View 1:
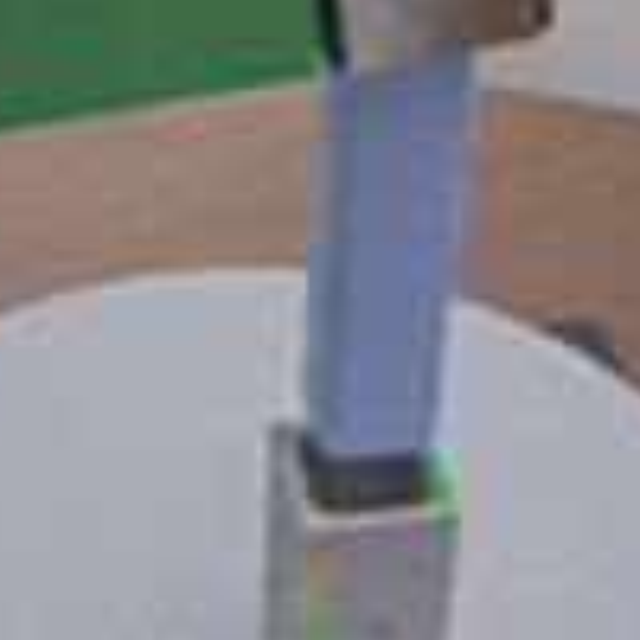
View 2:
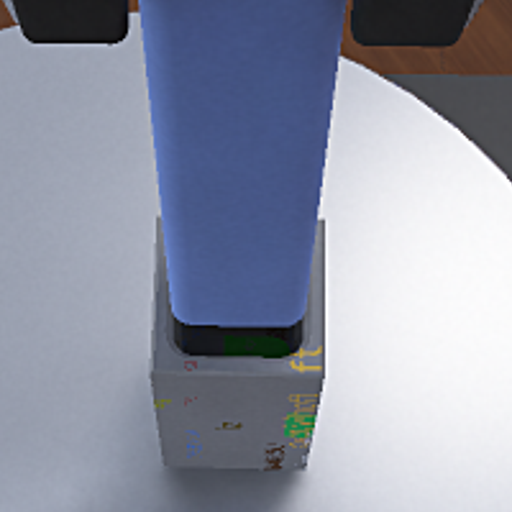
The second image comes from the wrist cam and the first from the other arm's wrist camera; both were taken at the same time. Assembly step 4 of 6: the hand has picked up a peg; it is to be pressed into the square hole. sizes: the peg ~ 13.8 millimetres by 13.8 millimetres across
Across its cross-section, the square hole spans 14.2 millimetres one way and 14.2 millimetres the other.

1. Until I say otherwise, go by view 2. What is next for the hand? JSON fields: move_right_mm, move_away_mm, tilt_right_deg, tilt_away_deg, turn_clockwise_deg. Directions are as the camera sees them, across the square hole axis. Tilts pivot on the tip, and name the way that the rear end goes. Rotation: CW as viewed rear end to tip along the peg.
{"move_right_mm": 0.0, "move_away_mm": 0.1, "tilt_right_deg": 0, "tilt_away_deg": 0, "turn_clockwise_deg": 0}
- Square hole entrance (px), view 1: (364,464)
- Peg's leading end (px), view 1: (367,419)
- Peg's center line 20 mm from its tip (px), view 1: (378,285)
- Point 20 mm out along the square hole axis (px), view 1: (375,335)
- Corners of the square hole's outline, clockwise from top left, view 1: (292,430), (409,417), (438,499), (317,514)
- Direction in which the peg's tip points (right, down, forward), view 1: [-0.14, 0.72, 0.67]
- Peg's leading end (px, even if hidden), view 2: (239,267)
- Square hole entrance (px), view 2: (238,293)
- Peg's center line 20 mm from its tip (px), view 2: (240,179)
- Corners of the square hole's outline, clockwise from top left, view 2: (175,233), (304,235), (303,356), (171,353)
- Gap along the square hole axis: 7.3 mm
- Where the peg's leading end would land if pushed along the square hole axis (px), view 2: (238,294)
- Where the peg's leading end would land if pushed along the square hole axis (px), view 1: (364,464)
